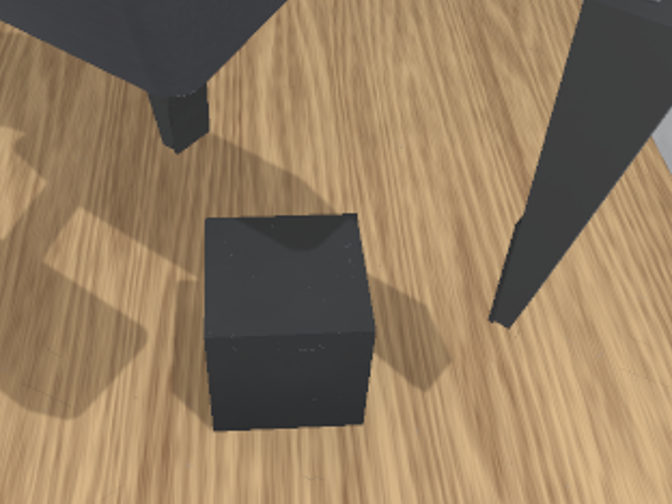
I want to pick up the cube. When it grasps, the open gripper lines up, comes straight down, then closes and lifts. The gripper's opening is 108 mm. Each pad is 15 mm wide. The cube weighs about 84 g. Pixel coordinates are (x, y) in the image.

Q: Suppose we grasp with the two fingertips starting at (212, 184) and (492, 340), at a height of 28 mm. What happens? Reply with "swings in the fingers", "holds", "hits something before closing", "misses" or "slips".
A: slips
